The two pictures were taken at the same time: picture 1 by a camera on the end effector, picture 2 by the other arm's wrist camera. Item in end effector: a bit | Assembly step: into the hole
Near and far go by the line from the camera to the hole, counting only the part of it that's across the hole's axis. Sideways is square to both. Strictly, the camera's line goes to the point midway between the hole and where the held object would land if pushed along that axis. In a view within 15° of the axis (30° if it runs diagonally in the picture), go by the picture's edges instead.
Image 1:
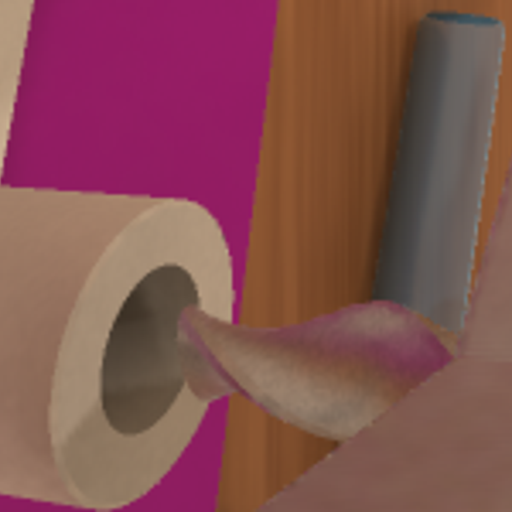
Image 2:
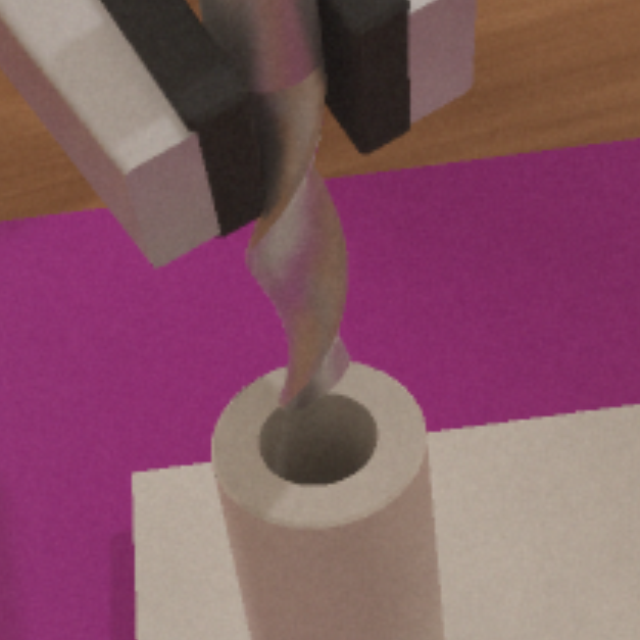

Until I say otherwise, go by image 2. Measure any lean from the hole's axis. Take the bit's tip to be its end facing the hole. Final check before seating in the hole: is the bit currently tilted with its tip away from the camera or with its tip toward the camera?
It is tilted with its tip 2° away from the camera.
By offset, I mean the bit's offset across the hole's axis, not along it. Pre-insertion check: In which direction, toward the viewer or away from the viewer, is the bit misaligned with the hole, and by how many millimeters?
Away from the viewer, 2 mm
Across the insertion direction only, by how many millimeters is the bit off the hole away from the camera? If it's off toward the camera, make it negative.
+2 mm
